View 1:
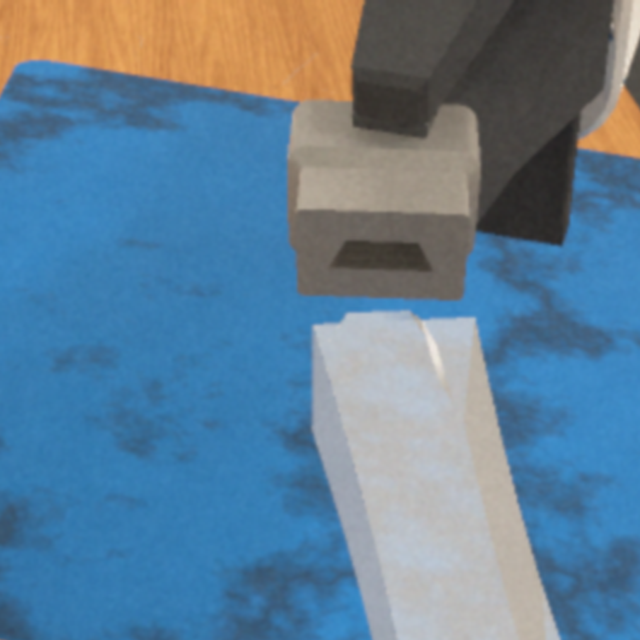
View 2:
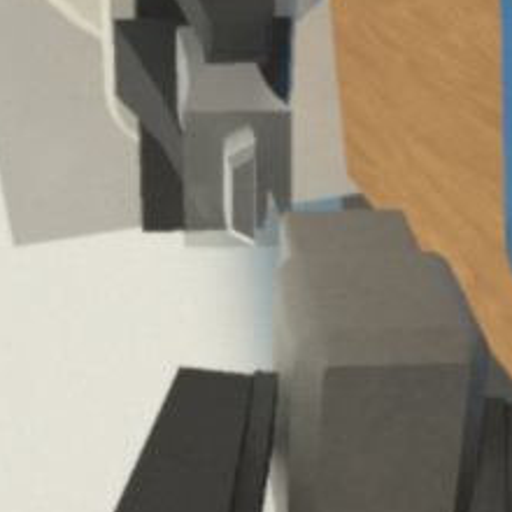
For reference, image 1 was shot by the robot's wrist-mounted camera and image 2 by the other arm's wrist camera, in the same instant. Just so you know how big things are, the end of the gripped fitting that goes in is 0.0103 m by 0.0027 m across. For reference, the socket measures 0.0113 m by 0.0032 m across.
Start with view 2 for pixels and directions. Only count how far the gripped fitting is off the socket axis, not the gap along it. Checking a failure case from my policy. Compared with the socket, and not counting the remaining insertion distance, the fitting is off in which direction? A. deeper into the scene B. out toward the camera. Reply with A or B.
B
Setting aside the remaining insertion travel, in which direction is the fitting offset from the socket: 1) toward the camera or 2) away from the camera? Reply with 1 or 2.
1
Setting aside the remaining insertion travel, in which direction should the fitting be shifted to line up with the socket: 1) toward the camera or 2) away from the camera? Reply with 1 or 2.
2
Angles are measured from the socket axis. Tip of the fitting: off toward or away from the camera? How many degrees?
Toward, 9°
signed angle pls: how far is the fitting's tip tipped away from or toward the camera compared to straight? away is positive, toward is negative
-9°
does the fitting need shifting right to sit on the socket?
yes
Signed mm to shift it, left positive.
-6 mm
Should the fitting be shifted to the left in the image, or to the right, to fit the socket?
It should be shifted to the right.
